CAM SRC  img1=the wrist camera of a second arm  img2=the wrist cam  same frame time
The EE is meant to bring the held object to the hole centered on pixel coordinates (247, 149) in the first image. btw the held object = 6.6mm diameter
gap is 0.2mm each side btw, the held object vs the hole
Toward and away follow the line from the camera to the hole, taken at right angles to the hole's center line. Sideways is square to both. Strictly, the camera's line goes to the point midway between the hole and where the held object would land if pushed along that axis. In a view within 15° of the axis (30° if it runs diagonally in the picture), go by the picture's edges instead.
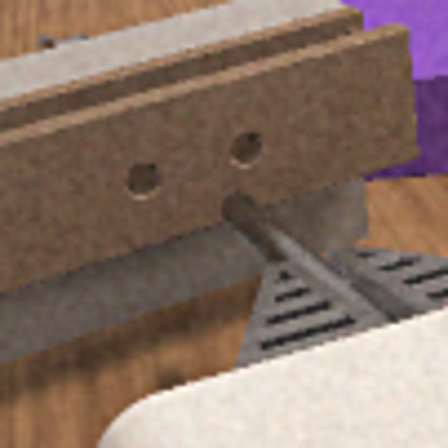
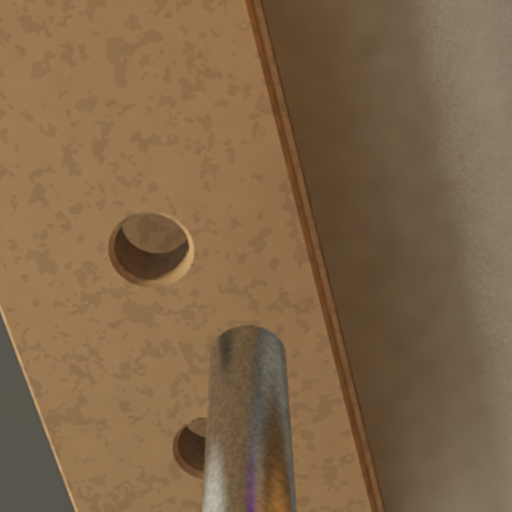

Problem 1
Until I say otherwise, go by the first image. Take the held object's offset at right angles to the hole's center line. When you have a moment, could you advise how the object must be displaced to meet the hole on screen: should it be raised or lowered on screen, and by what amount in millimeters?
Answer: Raised, 10.7 mm
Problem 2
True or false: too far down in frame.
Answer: True
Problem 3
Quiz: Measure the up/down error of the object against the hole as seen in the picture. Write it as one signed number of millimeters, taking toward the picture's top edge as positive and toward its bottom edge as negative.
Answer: -10.7 mm
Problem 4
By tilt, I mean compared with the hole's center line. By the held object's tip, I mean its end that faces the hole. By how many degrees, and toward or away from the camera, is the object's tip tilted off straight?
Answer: 2 degrees, away from the camera.
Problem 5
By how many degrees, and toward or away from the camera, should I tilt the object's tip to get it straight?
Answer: 2 degrees, toward the camera.
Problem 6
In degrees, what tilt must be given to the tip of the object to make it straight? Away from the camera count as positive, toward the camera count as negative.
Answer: -2°
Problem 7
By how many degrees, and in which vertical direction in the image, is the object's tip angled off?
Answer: 2° up
